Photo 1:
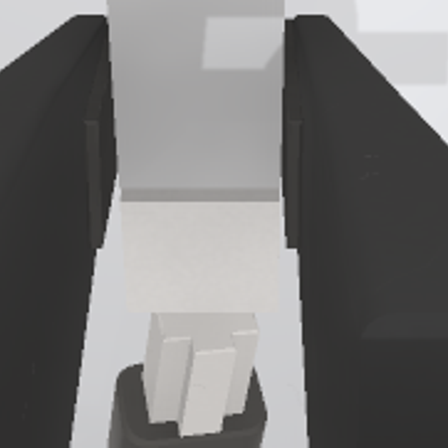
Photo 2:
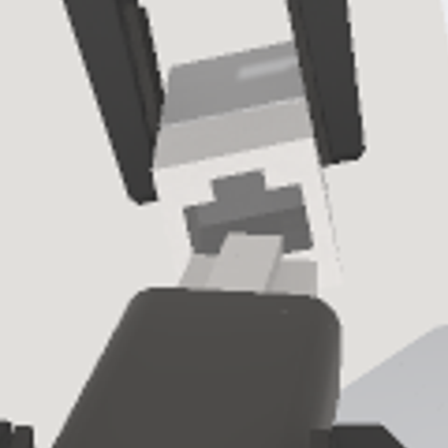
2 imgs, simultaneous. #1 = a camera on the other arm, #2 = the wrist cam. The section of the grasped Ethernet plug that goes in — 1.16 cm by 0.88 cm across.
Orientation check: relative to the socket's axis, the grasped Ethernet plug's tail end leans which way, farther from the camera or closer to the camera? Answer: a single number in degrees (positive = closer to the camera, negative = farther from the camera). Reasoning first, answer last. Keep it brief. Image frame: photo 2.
Leading end at (254, 290)
30 mm back along its center line: (205, 429)
If it were straight, that would be at (258, 422)
The difference has a component of 7.7 px farther from the camera
At about 12.19 px/mm, that's 7.7 / 12.19 = 0.6 mm
Its tail end leans asin(0.6 / 30) = 1° that way, so its leading end points closer to the camera
So: -1
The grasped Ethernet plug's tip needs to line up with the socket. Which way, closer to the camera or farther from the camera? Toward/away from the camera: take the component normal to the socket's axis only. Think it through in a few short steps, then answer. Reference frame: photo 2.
Photo 2: leading end at (254, 290), socket at (248, 228)
Photo 1: leading end at (206, 312), socket at (204, 256)
Let g be the gap along the axis, d the offset away from photo 2's camera, and s the offset to the right in photo 2
s ≈ 0.5 mm
In photo 2 it looks 5.7 mm out along the axis: 0.3 g + 0.95 d = 5.7
In photo 1 it looks 6.4 mm out along the axis: 0.68 g - 0.72 d - 0.11 s = 6.4
Solving: g = 11.9 mm, d = 2.3 mm
So: Closer
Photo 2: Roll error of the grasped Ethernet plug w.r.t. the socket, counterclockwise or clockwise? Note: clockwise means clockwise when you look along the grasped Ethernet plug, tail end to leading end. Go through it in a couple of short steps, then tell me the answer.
Across its leading end, its midline runs from (192, 286) to (317, 293)
Matched to the socket, that would run from (194, 299) to (316, 280)
So it's rolled about 13° clockwise
So: Clockwise
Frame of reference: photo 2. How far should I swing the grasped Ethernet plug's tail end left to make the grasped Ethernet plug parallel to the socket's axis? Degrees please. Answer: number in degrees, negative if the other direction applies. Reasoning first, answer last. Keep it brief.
Leading end at (254, 290)
30 mm back along its center line: (205, 429)
If it were straight, that would be at (258, 422)
The difference has a component of 53.3 px left
At about 13.15 px/mm, that's 53.3 / 13.15 = 4.1 mm
Its tail end leans asin(4.1 / 30) = 8° that way, so its leading end points right
So: -8
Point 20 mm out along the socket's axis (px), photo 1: (206, 375)
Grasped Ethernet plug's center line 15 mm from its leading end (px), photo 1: (191, 395)
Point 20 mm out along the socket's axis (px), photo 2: (249, 296)
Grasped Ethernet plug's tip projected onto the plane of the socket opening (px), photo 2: (253, 250)
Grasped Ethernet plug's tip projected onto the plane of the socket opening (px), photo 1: (205, 240)
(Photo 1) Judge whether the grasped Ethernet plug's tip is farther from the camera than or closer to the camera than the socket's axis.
Farther
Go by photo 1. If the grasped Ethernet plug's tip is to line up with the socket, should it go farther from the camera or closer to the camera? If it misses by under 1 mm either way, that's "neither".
Closer
